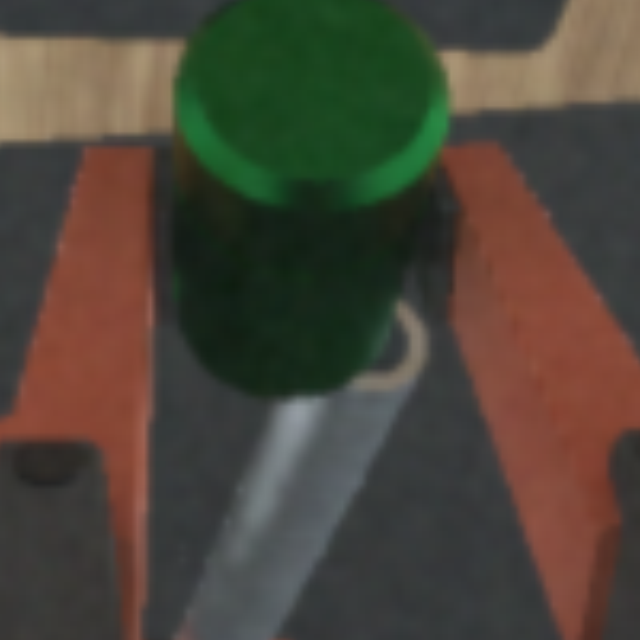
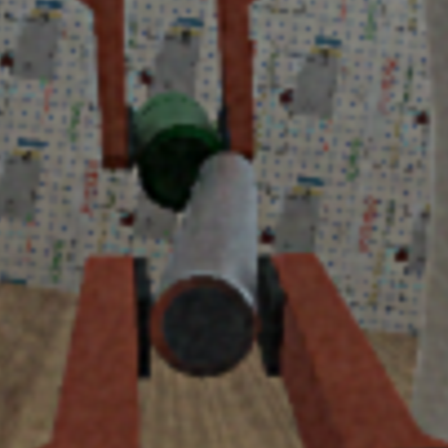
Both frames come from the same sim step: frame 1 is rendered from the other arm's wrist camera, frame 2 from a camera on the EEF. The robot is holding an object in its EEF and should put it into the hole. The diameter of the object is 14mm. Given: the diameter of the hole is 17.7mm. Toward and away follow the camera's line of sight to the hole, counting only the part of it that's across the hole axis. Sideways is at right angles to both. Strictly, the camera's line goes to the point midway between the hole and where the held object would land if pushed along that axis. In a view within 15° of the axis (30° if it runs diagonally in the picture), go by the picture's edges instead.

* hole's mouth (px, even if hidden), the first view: (284, 300)
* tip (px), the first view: (366, 337)
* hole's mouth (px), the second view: (183, 168)
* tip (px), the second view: (227, 181)
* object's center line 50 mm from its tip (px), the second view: (220, 218)
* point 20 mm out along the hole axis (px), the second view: (190, 192)
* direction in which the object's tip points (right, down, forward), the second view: [0.14, -0.13, 0.98]
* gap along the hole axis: 10 mm
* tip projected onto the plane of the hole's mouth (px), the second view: (221, 169)
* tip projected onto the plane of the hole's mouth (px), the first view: (376, 296)
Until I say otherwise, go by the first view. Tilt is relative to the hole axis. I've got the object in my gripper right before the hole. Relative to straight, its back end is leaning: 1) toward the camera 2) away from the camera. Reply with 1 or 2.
1
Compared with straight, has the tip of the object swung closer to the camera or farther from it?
farther
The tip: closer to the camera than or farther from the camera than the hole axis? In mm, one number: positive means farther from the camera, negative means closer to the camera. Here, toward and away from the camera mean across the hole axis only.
+2
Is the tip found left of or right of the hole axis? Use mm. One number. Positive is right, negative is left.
+9
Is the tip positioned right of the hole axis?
yes
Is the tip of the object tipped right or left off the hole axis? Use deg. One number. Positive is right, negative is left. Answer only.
+7
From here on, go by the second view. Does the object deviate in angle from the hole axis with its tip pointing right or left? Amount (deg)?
right, 5 degrees
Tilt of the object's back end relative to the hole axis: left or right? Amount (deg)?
left, 5 degrees
